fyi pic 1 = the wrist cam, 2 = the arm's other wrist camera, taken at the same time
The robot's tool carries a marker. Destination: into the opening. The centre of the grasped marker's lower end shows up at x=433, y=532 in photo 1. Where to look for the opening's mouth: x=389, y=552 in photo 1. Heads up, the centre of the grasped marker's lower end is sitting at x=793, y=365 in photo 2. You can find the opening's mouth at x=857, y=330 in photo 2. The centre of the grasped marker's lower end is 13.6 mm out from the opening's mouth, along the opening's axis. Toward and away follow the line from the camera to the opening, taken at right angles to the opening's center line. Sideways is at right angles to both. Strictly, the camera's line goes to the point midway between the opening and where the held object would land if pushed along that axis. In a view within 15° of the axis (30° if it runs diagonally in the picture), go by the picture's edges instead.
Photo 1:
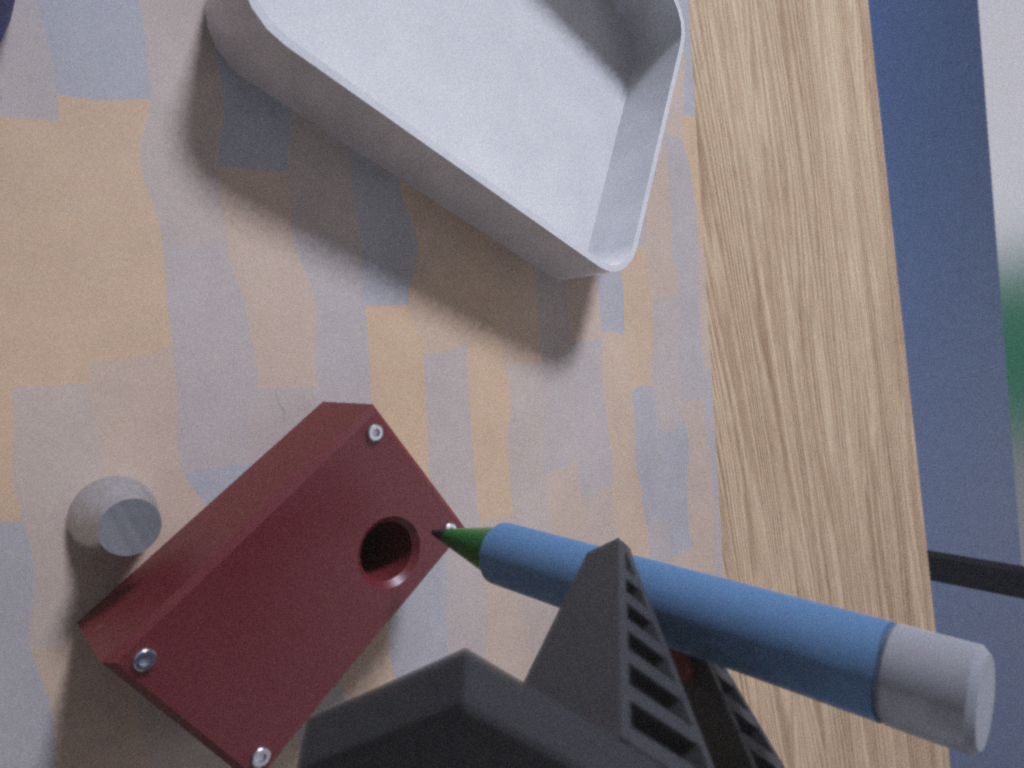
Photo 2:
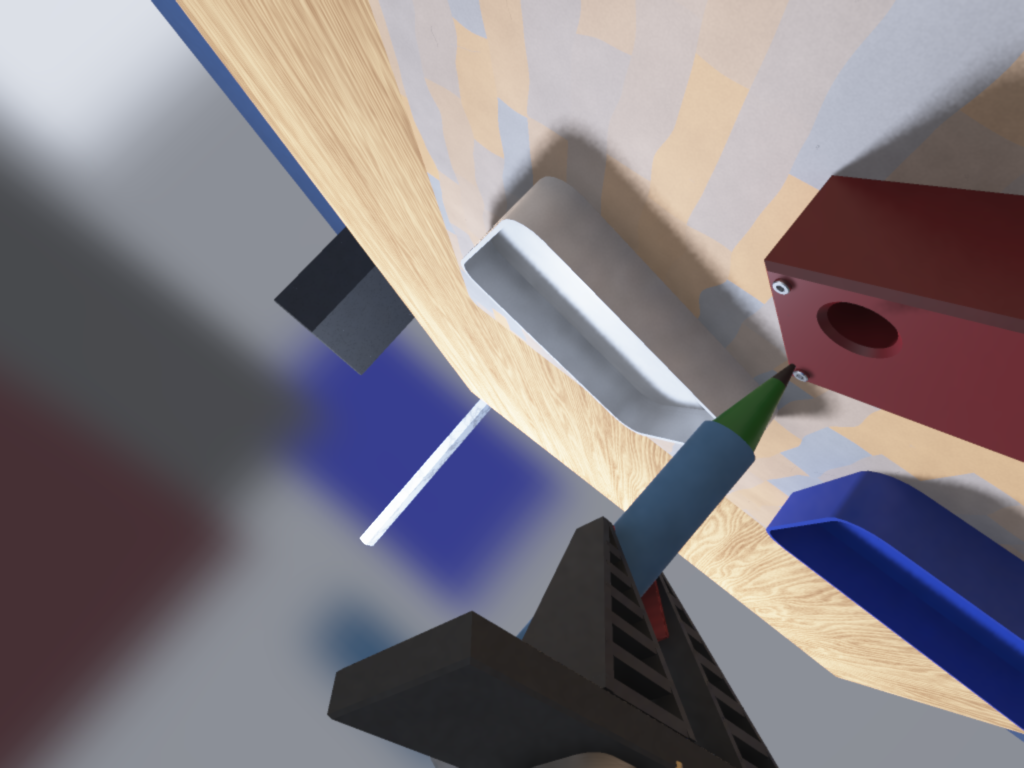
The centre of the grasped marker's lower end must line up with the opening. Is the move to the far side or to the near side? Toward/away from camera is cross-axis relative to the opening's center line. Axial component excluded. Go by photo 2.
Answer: near side

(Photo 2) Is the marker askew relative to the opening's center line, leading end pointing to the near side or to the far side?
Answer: far side

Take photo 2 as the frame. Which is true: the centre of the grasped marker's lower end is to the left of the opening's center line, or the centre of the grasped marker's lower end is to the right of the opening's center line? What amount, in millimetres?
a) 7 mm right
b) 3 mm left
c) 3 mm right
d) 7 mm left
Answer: d
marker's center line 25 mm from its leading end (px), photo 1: x=497, y=551
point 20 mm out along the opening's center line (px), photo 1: x=430, y=567
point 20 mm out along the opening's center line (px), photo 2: x=811, y=392
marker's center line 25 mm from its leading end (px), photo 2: x=732, y=436
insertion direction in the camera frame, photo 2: [0.64, -0.75, 0.16]
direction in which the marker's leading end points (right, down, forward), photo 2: [0.69, -0.70, 0.18]
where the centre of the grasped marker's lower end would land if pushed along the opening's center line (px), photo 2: x=823, y=325
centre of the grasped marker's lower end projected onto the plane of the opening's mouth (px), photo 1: x=405, y=524

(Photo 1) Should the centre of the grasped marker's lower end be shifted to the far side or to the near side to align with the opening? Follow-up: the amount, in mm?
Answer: 2 mm to the near side

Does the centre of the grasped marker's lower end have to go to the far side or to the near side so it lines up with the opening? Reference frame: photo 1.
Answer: near side
